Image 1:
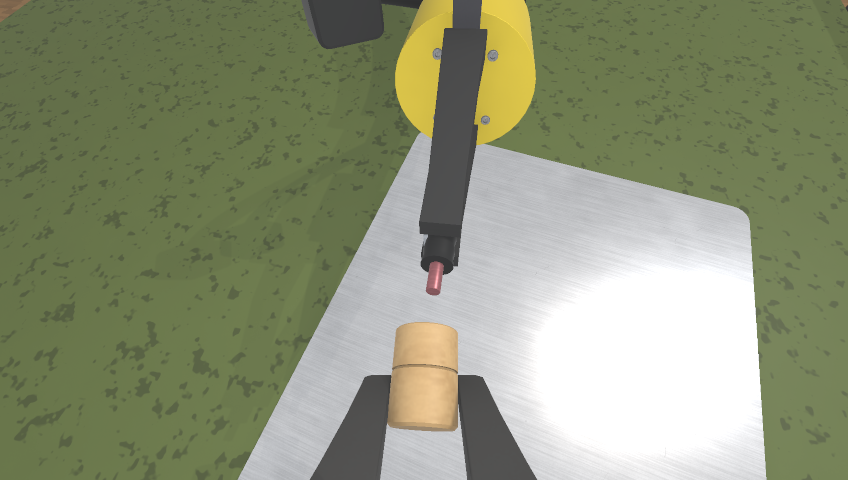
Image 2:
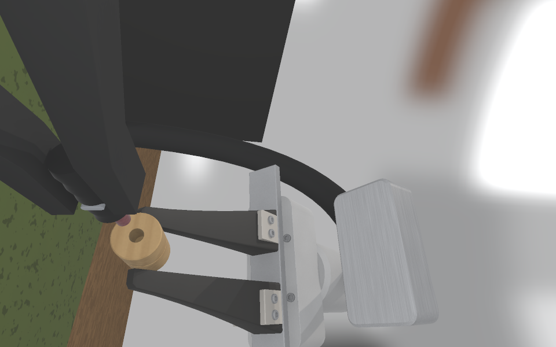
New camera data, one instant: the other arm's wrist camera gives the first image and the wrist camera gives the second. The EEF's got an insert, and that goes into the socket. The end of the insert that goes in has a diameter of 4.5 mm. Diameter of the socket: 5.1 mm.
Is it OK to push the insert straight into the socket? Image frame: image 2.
No. Swing the insert's rear end 7° to the right and 5° toward the bottom of the picture, pivoting on its tip. Shift the insert 1 mm to the right and 1 mm toward the bottom of the picture. Then guide it straight in.
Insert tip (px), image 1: (432, 291)
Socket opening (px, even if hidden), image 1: (426, 331)
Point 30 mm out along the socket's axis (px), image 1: (431, 240)
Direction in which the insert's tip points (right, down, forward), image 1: [-0.14, 0.77, -0.62]
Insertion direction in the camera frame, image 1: [-0.05, 0.85, -0.52]
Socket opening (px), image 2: (136, 235)
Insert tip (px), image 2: (123, 220)
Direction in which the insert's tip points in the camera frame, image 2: [-0.03, 0.54, 0.84]
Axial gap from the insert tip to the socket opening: 13 mm
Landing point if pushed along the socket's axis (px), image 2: (132, 232)
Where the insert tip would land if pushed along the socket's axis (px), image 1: (431, 333)
